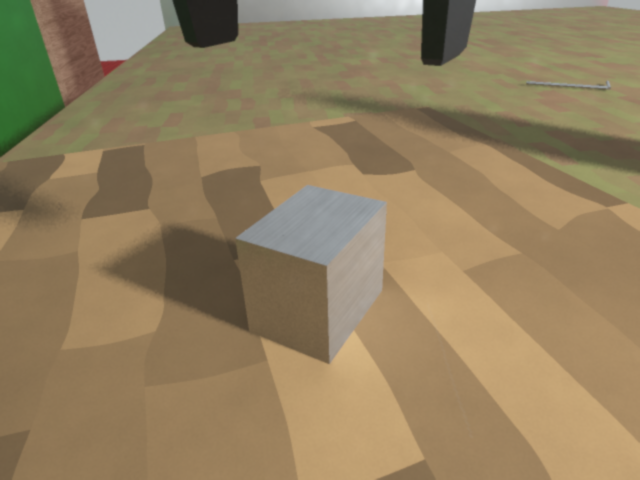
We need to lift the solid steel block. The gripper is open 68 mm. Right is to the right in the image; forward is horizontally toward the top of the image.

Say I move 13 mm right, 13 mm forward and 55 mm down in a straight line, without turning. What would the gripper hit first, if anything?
Nothing
